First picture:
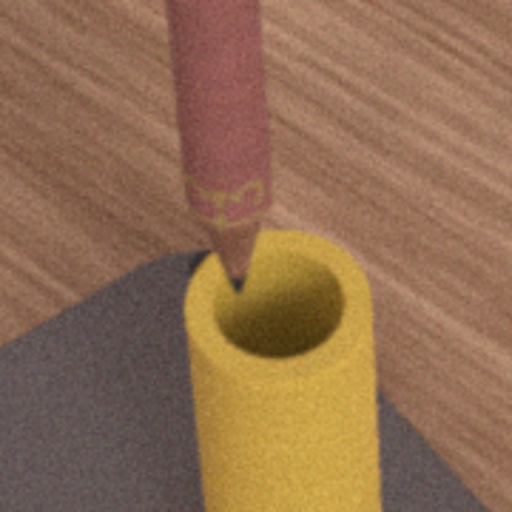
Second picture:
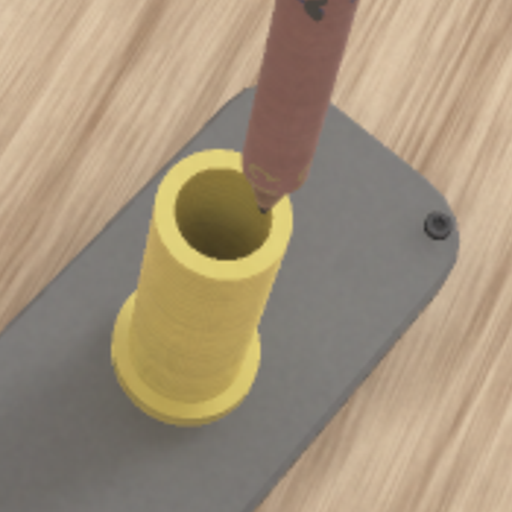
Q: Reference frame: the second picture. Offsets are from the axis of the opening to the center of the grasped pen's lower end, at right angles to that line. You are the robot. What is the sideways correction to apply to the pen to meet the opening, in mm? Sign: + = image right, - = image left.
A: -4 mm

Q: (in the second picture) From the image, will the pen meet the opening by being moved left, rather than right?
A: Yes

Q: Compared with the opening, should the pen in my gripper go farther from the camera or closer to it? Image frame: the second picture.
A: It should go farther from the camera.

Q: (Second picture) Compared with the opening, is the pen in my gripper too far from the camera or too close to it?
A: It's too close to the camera.

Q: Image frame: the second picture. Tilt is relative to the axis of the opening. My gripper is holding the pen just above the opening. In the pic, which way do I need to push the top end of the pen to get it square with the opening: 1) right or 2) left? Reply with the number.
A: 1
